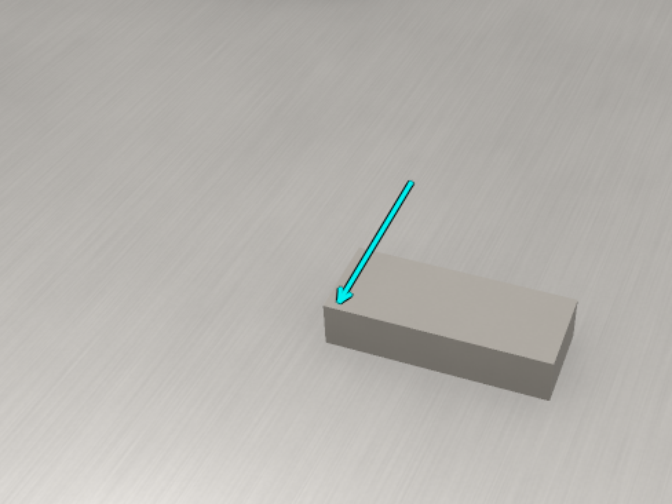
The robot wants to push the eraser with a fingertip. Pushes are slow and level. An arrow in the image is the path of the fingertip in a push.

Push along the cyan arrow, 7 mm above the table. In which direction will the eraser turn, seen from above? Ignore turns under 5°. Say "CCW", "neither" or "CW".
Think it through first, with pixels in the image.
The push goes from (410, 182) to (339, 301).
In the image, it goes mostly down.
The center of mass is at (450, 321).
The push's line passes left of the center of mass.
Pushing down, left of the center of mass, turns it counterclockwise.
Answer: CCW
